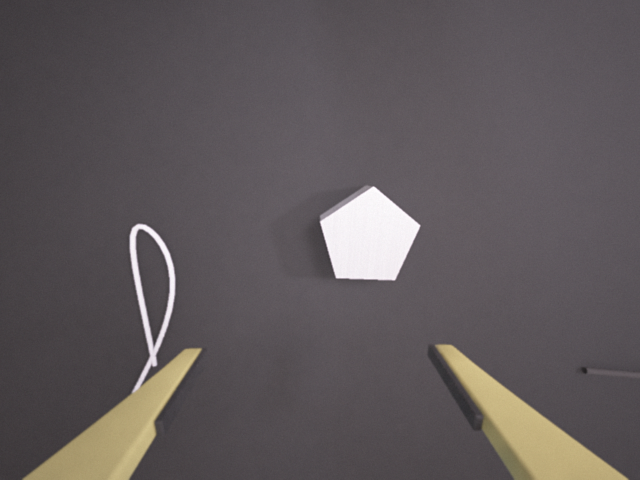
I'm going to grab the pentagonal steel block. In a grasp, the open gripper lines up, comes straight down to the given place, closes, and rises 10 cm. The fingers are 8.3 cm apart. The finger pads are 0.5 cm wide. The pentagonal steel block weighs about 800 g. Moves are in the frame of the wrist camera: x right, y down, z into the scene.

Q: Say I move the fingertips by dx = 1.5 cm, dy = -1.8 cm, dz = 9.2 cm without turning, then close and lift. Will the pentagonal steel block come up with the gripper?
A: No.
